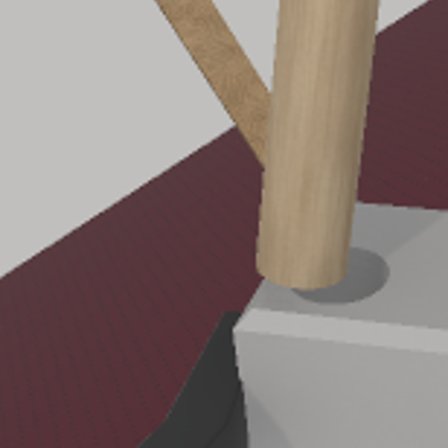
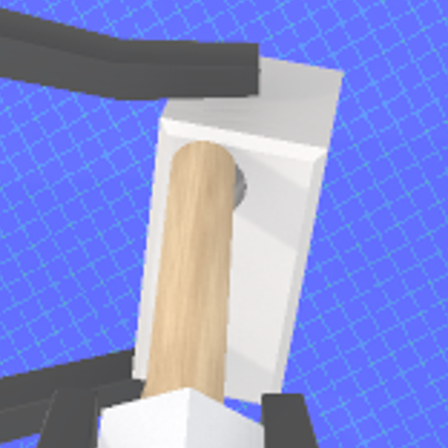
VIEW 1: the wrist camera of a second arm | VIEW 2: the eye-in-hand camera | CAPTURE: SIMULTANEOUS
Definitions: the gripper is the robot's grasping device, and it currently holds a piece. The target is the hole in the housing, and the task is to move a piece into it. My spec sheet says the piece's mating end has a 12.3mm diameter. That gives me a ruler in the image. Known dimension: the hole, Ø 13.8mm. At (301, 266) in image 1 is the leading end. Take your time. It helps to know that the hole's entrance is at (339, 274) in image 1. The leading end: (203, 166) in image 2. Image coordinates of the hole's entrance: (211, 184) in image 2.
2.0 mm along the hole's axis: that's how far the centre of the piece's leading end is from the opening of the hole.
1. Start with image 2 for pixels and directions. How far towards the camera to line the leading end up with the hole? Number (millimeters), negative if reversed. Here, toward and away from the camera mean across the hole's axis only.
-4.2
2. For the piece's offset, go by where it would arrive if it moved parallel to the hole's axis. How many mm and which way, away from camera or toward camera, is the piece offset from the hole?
4.2 mm toward the camera.
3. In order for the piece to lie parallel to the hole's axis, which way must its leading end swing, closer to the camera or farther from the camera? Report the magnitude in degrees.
farther, 6°
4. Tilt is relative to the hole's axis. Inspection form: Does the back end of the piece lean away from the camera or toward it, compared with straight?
The back end leans 6° away from the camera.
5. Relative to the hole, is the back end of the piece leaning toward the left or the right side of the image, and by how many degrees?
Toward the right side, 9 degrees
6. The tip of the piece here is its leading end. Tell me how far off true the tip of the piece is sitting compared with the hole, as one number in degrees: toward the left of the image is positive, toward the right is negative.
9°
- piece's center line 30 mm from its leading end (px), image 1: (323, 58)
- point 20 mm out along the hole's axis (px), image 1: (328, 147)
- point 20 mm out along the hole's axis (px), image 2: (192, 238)
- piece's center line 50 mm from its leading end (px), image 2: (187, 357)
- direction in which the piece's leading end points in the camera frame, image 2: [0.06, -0.66, 0.75]
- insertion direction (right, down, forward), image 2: [0.18, -0.53, 0.83]
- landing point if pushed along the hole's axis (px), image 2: (205, 162)
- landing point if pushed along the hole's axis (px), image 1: (303, 278)
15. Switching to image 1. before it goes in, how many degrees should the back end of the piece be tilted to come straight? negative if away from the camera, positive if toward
+5°
